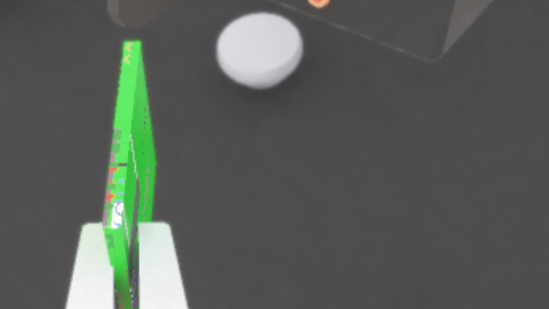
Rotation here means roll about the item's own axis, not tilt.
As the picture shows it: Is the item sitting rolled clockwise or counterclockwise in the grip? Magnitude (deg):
6° counterclockwise

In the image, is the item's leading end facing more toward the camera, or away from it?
away

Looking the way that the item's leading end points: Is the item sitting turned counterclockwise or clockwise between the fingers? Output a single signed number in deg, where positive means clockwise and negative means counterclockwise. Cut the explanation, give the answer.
-6

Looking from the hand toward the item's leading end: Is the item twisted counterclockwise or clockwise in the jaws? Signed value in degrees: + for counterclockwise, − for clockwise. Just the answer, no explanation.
6
